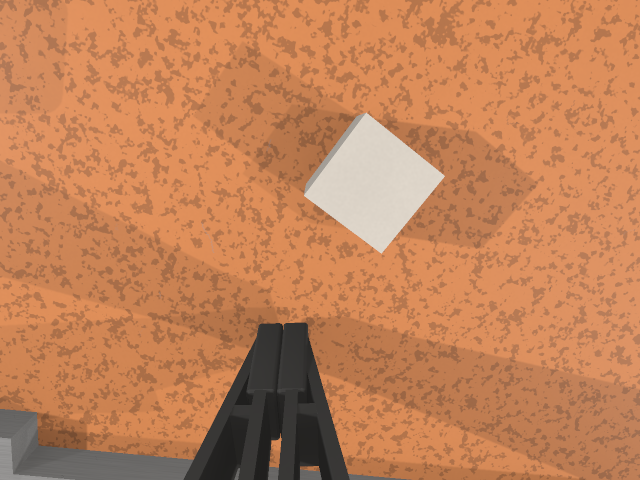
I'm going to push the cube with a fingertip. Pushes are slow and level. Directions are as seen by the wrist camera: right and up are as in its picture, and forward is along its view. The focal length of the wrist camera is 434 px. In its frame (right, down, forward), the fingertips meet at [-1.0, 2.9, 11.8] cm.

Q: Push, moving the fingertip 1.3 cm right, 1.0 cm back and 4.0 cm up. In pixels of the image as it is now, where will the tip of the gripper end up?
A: [332, 194]

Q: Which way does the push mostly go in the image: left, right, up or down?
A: up

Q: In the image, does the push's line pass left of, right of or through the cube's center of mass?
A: Left of it

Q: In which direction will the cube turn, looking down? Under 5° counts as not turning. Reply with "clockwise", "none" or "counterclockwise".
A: clockwise

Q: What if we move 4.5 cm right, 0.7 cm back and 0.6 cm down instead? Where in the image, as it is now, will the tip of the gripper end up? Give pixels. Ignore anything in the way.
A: [460, 375]

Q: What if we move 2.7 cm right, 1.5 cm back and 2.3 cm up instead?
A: [394, 262]

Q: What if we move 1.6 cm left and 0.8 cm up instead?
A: [226, 316]
